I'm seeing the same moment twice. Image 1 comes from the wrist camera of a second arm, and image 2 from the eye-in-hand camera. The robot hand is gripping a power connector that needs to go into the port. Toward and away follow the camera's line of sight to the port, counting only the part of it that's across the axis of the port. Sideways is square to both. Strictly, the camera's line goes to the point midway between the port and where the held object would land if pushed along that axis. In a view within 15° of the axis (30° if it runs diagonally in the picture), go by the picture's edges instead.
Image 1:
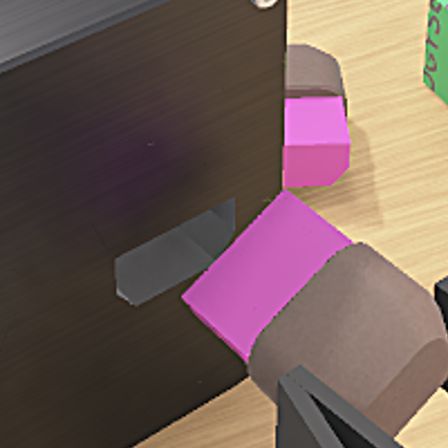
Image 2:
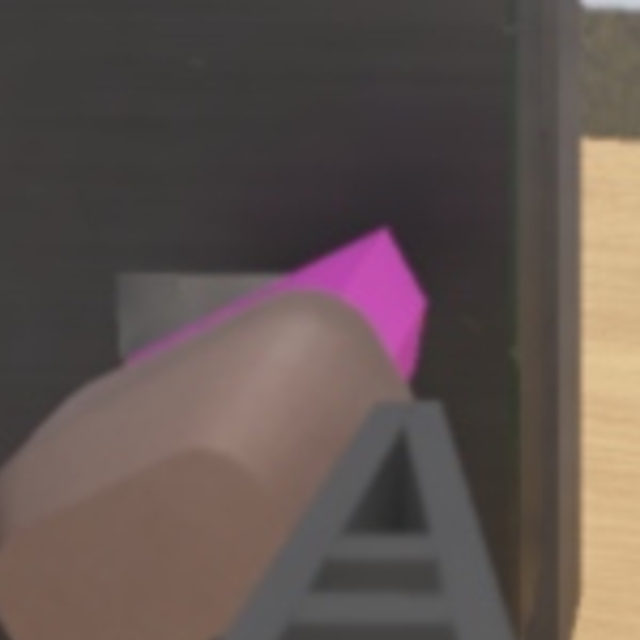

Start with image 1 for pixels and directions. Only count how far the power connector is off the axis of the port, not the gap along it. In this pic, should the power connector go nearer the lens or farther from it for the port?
Nearer
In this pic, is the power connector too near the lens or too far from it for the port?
Too far
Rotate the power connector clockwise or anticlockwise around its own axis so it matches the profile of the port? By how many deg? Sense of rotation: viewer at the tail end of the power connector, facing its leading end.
clockwise, 28°
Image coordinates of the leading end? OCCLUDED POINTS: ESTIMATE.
(245, 258)
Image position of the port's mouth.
(177, 255)
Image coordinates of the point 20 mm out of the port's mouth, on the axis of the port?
(263, 332)
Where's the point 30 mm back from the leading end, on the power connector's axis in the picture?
(389, 381)
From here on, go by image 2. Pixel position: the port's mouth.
(256, 341)
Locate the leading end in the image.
(293, 351)
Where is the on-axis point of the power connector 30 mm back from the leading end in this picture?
(159, 545)
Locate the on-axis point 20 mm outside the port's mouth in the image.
(175, 449)
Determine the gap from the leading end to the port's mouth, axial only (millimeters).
9.2 mm
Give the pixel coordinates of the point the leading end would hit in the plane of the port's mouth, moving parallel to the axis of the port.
(323, 307)
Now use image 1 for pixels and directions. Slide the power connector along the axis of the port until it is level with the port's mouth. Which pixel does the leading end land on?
(206, 225)
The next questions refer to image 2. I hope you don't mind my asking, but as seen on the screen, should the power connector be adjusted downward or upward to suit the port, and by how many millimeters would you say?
Downward, 2.9 mm
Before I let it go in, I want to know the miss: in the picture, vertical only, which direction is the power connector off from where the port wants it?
Up
